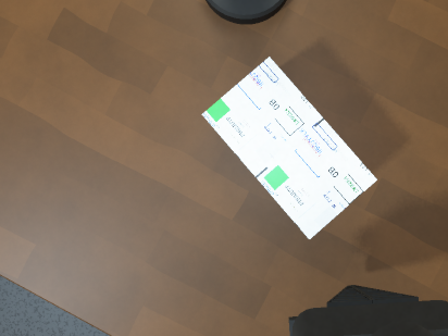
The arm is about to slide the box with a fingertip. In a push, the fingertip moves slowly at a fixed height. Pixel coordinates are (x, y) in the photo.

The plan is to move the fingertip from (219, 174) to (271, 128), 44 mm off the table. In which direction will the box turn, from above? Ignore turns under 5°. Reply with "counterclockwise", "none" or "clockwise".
clockwise
